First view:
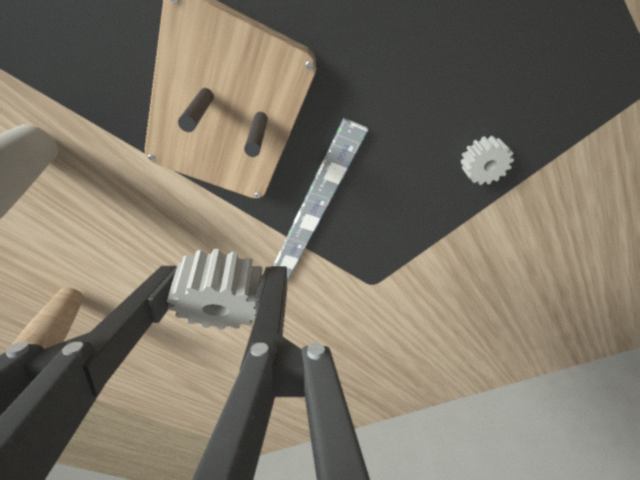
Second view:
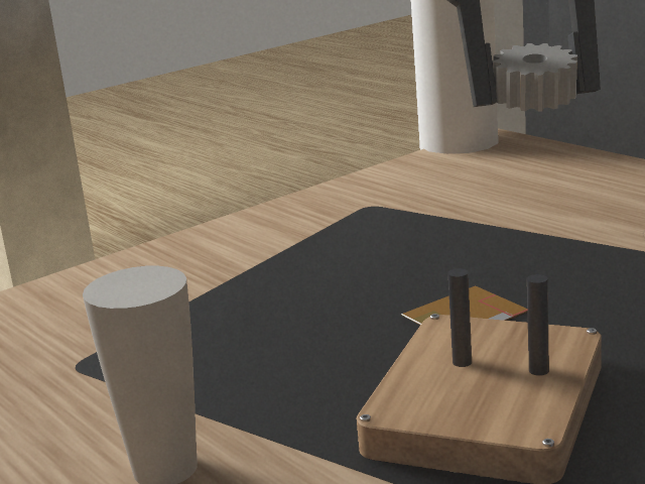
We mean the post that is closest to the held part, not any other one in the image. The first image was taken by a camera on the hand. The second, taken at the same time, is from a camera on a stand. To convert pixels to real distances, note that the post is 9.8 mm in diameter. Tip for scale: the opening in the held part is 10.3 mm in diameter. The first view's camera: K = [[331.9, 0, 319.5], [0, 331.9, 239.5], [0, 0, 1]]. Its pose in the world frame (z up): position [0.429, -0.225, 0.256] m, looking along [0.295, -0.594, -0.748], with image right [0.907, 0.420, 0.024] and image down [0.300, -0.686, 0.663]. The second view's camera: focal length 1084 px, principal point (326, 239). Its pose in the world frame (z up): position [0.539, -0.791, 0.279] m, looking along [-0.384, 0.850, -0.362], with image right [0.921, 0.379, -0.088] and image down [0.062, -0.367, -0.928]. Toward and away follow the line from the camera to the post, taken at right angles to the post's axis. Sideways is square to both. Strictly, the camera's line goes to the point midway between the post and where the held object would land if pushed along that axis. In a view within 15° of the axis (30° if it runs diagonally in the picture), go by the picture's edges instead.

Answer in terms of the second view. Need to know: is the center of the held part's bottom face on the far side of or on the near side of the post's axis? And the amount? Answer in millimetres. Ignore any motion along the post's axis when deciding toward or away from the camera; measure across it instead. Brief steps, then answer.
The second view: leading end at (534, 94), post at (537, 278)
The first view: leading end at (222, 274), post at (252, 149)
Let g be the gap along the axis, d the offset away from the second view's camera, and s the offset to the right in the second view
s ≈ 0.4 mm
In the second view it looks 79.8 mm out along the axis: 0.91 g + 0.4 d = 79.8
In the first view it looks 52.8 mm out along the axis: 0.47 g - 0.87 d - 0.14 s = 52.8
Solving: g = 92.4 mm, d = -10.8 mm
=> Near side, 10.8 mm
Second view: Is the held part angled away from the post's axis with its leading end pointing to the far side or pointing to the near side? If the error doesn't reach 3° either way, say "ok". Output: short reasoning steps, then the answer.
If it were straight, the held part would be seen about 76° from end-on
It's seen about 66° from end-on
Its tail end leans 76 - 66 = 10° to the near side, so its leading end points to the far side
=> Far side
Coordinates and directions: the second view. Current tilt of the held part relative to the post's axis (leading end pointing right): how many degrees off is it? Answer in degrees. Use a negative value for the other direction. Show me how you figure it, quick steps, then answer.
Leading end at (534, 94)
10 mm back along its center line: (534, 72)
If it were straight, that would be at (533, 71)
The difference has a component of 0.7 px right
At about 2.37 px/mm, that's 0.7 / 2.37 = 0.3 mm
Its tail end leans asin(0.3 / 10) = 2° that way, so its leading end points left
=> -2
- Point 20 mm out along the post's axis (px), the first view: (247, 166)
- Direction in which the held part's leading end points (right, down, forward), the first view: [-0.02, -0.78, 0.63]
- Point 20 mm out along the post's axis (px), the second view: (536, 239)
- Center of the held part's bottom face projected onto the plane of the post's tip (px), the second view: (538, 288)
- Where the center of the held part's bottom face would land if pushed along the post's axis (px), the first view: (251, 166)
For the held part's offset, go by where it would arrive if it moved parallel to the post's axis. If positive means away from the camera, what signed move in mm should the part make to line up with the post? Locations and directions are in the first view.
-10.9 mm
